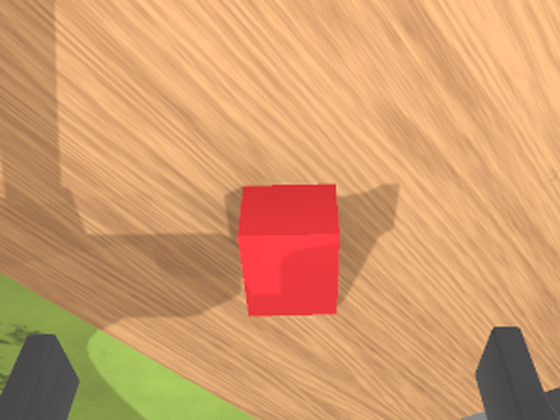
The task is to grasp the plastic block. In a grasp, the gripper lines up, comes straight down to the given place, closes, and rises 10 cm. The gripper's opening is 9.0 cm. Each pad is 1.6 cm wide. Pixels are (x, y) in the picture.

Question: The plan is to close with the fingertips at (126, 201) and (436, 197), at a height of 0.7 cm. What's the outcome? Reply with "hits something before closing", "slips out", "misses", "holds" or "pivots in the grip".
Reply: holds
